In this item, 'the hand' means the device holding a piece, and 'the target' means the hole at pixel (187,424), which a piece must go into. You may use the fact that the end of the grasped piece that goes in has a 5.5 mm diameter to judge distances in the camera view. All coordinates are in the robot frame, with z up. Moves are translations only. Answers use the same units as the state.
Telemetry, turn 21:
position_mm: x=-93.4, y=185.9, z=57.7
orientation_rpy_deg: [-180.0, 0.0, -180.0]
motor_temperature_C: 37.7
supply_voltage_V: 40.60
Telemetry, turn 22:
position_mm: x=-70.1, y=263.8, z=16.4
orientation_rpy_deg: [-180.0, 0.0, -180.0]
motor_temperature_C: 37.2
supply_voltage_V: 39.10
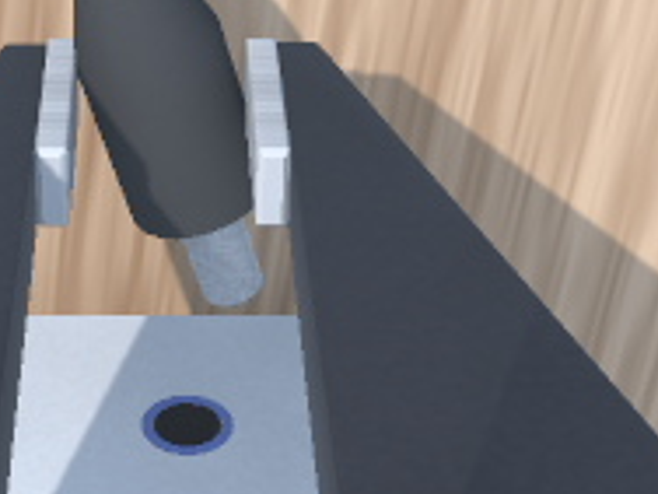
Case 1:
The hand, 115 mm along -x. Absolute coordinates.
x=-185.1, y=263.8, z=16.4
